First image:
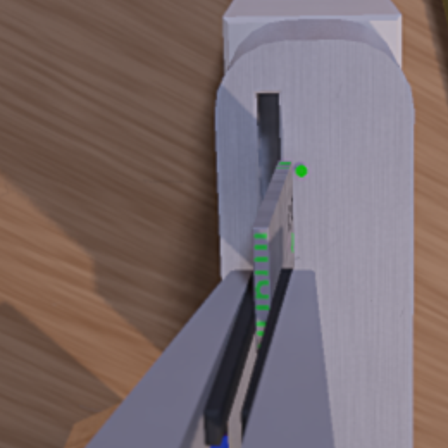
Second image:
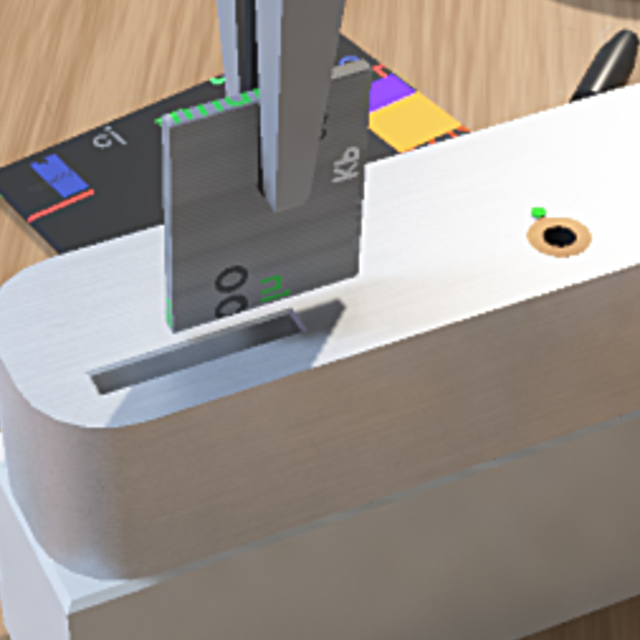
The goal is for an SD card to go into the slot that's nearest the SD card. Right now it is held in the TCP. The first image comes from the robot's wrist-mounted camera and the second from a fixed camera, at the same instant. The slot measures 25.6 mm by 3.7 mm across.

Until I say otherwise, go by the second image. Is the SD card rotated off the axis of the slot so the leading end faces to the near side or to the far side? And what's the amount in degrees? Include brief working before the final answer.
If it were straight, the SD card would be seen about 49° from end-on
It's seen about 45° from end-on
Its tail end leans 49 - 45 = 4° to the near side, so its leading end points to the far side
=> far side, 4°

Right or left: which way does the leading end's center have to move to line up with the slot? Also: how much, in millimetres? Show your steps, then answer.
Leading end at (263, 300), slot at (196, 350)
Gap along the axis ≈ 2.2 mm
Pushed straight in, it lands at (263, 313)
Its miss has a component of 67.7 px right
Scale that way ≈ 8.49 px/mm
Offset = 67.7 / 8.49 = 8.0 mm
=> left, 8.0 mm

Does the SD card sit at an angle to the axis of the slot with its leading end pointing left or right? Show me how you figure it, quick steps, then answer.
Leading end at (263, 300)
10 mm back along its center line: (264, 239)
If it were straight, that would be at (261, 234)
The difference has a component of 2.7 px right
At about 8.7 px/mm, that's 2.7 / 8.7 = 0.3 mm
Its tail end leans asin(0.3 / 10) = 2° that way, so its leading end points left
=> left

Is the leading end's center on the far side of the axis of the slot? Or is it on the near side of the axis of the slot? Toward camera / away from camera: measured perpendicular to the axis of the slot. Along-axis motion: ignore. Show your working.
The second image: leading end at (263, 300), slot at (196, 350)
The first image: leading end at (287, 232), slot at (269, 171)
Let g be the gap along the axis, d the offset away from the second image's camera, and s the offset to the right in the second image
s ≈ 8.0 mm
In the second image it looks 5.6 mm out along the axis: 0.74 g + 0.67 d - 0.01 s = 5.6
In the first image it looks 4.0 mm across the axis (right is positive): 0.97 d - 0.24 s = 4.0
Solving: g = 2.1 mm, d = 6.1 mm
=> far side
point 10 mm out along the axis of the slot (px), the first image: (267, 189)
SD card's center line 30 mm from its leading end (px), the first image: (264, 309)
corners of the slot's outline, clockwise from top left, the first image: (256, 93), (279, 93), (283, 245), (260, 246)
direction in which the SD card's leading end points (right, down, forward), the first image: [0.02, -0.22, 0.97]
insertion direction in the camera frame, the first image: [-0.06, -0.22, 0.97]
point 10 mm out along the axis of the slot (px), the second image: (193, 286)
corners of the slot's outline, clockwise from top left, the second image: (89, 373), (289, 310), (302, 329), (100, 392)
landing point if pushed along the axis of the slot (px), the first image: (287, 228)

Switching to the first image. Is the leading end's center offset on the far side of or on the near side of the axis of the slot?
far side

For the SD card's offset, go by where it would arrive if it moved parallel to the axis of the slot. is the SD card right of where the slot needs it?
yes
